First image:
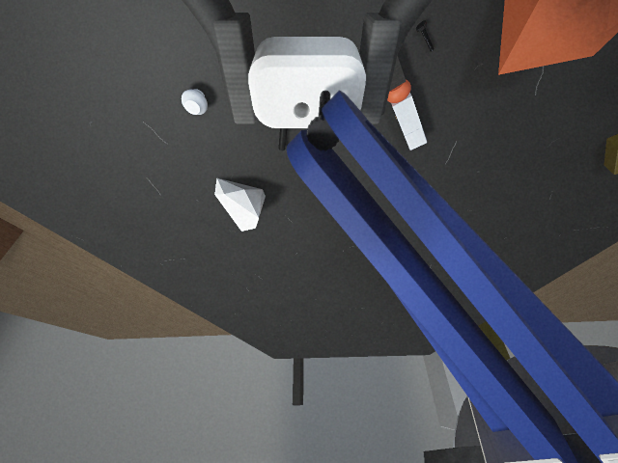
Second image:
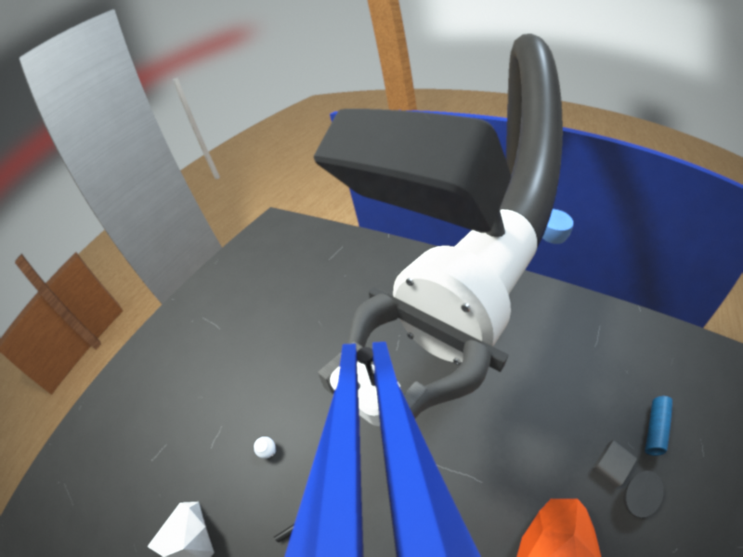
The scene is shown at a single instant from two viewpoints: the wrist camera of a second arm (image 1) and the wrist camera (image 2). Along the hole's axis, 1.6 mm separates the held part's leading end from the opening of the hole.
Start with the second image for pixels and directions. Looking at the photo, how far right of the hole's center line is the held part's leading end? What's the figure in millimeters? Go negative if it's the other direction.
7.4

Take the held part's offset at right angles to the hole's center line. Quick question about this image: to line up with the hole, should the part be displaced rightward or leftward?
It should be displaced leftward.

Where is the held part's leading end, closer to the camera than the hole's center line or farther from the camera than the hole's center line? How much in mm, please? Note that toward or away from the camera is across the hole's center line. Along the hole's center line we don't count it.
3.2 mm closer

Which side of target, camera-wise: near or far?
Near.

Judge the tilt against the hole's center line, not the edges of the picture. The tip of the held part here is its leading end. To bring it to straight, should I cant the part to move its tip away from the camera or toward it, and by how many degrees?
Tip away from the camera, 5°
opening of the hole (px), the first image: (302, 110)
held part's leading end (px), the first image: (325, 95)
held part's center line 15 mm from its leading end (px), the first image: (324, 121)
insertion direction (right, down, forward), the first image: [0.00, -0.80, 0.60]
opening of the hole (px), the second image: (356, 385)
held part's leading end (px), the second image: (373, 383)
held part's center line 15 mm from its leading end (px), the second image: (367, 363)
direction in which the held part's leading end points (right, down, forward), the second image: [0.17, 0.79, 0.59]
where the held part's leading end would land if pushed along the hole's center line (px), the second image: (374, 385)
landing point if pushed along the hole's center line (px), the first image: (325, 93)

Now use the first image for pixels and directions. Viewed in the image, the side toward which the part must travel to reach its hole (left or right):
Left

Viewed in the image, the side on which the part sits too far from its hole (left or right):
Right
